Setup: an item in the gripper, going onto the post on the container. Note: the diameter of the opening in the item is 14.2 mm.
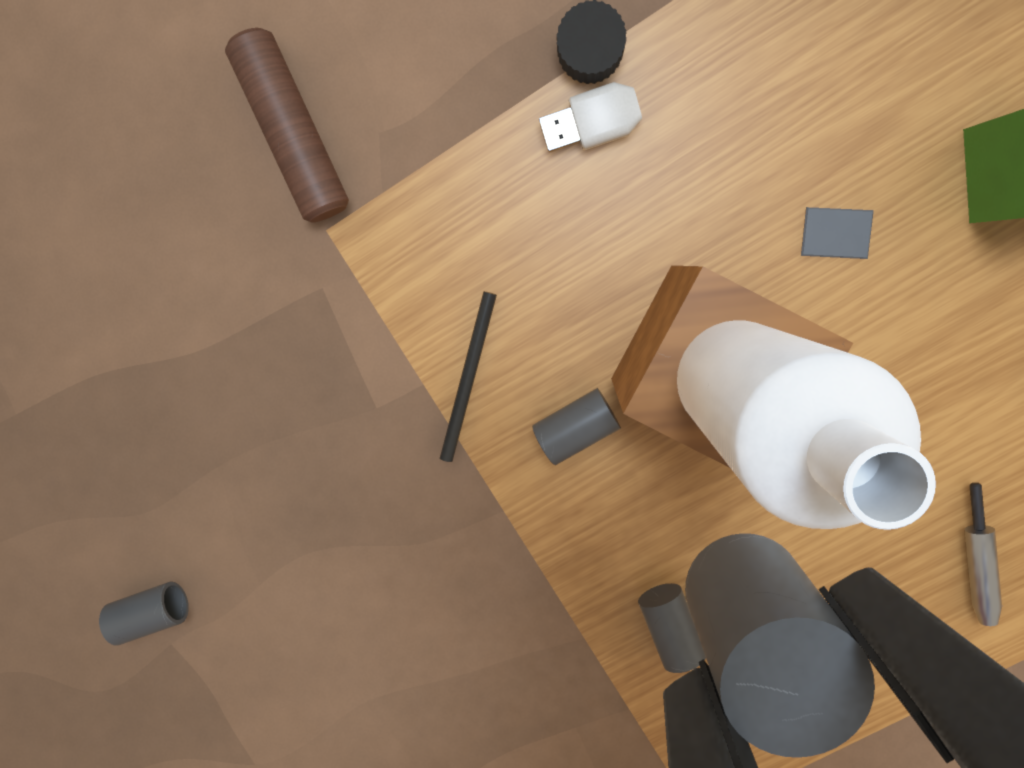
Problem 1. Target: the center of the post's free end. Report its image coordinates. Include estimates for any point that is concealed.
(890, 487)
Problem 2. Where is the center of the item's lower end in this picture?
(743, 587)
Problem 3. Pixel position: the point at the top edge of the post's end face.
(893, 444)
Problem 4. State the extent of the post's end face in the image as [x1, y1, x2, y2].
[844, 444, 936, 529]
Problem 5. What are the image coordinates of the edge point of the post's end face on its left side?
(844, 486)
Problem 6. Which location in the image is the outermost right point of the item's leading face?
(802, 589)
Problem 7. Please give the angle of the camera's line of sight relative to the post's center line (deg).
27
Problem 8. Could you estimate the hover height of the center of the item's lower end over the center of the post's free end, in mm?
1.6
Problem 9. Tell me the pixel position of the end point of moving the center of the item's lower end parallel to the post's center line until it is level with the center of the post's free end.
(741, 583)
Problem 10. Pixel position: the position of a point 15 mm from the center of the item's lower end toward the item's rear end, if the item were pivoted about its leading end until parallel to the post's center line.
(767, 634)
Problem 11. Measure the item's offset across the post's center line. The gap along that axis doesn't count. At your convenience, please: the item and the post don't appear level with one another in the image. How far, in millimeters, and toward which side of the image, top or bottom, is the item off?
Toward the bottom, 15.9 mm
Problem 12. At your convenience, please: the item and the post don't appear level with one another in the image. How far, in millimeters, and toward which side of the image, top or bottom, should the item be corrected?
Toward the top, 15.9 mm
